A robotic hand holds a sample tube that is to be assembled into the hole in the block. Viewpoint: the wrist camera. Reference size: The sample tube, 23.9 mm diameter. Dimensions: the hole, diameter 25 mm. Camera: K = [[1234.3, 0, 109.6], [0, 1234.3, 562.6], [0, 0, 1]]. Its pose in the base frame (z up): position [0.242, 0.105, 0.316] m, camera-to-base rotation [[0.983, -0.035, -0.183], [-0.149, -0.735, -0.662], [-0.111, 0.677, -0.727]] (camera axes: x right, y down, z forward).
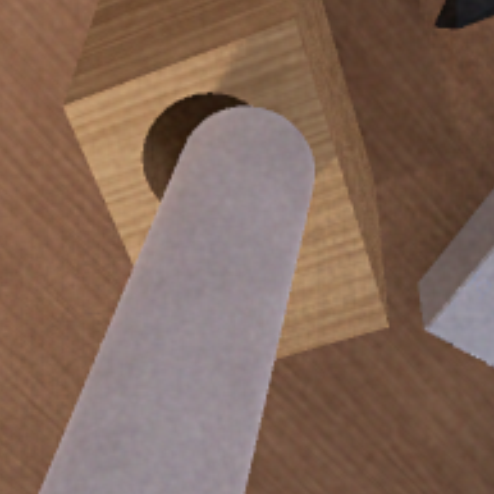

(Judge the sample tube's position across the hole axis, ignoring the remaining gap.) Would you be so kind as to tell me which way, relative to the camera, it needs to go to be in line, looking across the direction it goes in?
Away from the camera
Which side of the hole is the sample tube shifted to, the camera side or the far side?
The camera side, 3 mm.
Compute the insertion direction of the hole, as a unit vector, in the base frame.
[0.00, 0.00, -1.00]
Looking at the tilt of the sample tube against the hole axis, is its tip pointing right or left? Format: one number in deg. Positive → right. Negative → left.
6
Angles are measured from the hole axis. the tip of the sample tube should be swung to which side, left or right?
left
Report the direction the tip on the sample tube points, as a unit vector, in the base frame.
[0.11, -0.02, -0.99]
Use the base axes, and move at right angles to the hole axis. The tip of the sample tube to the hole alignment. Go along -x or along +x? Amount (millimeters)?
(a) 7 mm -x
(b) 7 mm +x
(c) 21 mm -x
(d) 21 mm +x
a
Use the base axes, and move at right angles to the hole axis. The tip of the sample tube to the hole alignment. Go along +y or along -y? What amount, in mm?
-y, 2 mm
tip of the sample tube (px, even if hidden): [247, 171]
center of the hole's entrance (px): [209, 159]
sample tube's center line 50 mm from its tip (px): [200, 317]
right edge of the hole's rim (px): [277, 164]
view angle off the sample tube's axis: 25°
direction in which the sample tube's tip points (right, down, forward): [0.22, -0.66, 0.72]
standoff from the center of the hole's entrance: 10 mm
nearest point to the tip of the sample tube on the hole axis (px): [206, 183]
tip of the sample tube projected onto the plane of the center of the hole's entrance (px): [249, 147]
